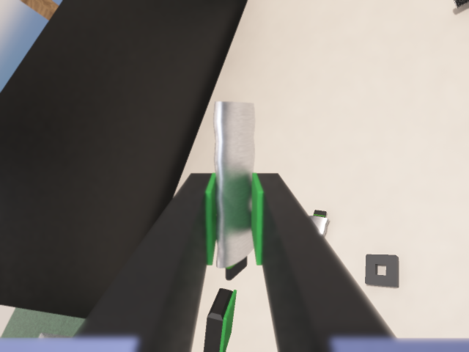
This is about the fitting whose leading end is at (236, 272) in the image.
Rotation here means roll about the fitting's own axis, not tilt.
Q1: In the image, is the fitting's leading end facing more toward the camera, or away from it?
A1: Away

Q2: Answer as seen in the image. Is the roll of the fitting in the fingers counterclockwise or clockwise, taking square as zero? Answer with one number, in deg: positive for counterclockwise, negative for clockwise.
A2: -31
